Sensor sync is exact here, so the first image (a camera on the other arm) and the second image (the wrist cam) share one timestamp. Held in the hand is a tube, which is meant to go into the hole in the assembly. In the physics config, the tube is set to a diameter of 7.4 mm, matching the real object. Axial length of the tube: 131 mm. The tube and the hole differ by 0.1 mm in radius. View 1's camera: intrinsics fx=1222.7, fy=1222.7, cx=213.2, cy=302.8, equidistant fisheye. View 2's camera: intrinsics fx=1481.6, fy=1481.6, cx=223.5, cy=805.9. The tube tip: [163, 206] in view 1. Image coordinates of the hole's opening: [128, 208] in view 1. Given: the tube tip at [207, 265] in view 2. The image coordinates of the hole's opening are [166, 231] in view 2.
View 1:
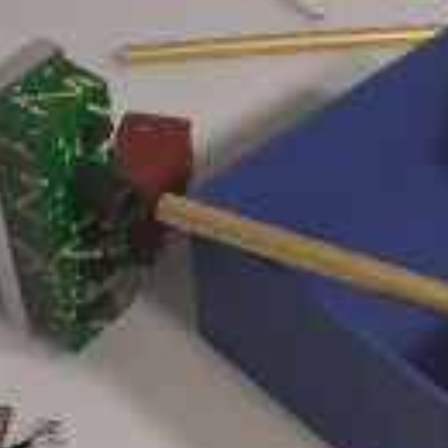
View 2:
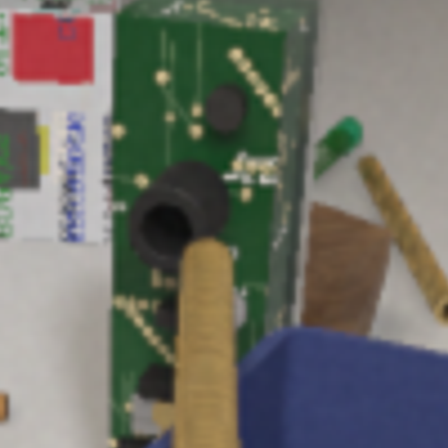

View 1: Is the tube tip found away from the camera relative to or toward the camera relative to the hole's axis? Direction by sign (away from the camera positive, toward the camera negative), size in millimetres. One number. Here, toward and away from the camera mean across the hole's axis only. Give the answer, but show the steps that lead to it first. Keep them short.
View 1: leading end at [163, 206], hole at [128, 208]
View 2: leading end at [207, 265], hole at [166, 231]
Let g be the gap along the axis, d the offset away from view 1's camera, and s the offset downward in view 1
s ≈ -4.6 mm
In view 1 it looks 7.4 mm out along the axis: 0.85 g + 0.53 d = 7.4
In view 2 it looks 7.4 mm across the axis (right is positive): 0.96 d - 0.27 s = 7.4
Solving: g = 4.7 mm, d = 6.4 mm
=> 6.4
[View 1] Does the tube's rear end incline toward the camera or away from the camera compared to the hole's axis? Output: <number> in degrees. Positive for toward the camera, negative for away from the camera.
-8
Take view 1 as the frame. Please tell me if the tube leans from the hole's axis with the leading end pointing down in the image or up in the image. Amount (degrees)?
11° down
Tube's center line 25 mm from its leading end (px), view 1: [253, 236]
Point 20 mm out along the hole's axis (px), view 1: [189, 243]
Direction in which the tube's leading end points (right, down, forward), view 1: [-0.90, -0.31, 0.32]
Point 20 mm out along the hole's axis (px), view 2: [129, 273]
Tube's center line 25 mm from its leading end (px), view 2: [206, 328]
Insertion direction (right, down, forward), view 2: [0.23, -0.59, 0.78]
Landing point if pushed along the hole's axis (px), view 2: [215, 255]
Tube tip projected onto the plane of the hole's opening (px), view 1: [149, 198]
